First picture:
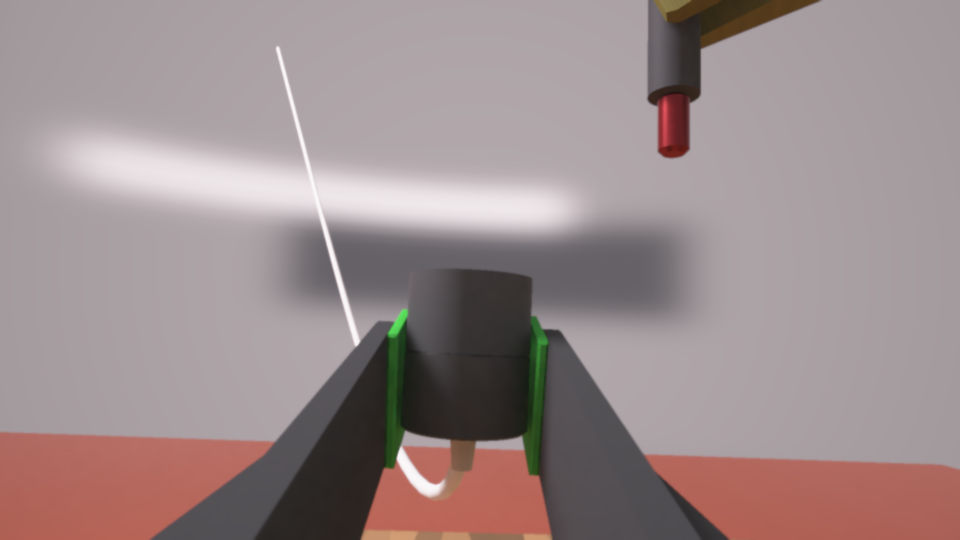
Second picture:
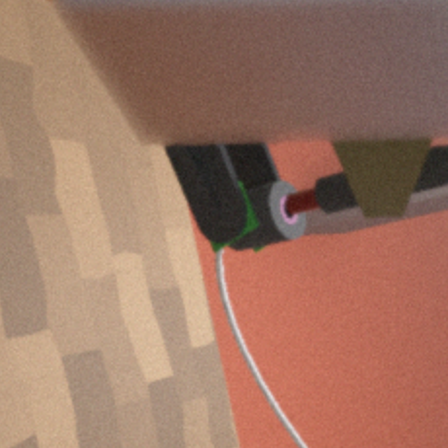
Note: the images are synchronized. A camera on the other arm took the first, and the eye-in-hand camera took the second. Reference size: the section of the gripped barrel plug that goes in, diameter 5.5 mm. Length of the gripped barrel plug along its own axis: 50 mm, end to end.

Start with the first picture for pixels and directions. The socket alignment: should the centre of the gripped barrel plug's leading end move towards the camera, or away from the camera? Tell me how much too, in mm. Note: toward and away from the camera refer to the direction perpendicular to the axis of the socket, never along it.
12.8 mm towards
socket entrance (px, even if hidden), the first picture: [471, 276]
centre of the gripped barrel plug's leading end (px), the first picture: [673, 154]
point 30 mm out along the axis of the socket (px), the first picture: [480, 100]
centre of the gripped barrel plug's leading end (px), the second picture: [289, 204]
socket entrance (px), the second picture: [288, 210]
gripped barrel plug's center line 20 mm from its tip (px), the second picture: [355, 187]
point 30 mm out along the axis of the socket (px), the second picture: [366, 190]
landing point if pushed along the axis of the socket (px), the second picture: [217, 223]
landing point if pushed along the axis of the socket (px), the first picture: [673, 291]

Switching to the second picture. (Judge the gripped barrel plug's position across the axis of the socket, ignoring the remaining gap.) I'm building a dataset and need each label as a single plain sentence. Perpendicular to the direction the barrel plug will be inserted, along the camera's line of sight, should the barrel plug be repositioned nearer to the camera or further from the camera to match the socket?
It should be repositioned further from the camera.

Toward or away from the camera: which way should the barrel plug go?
Away from the camera
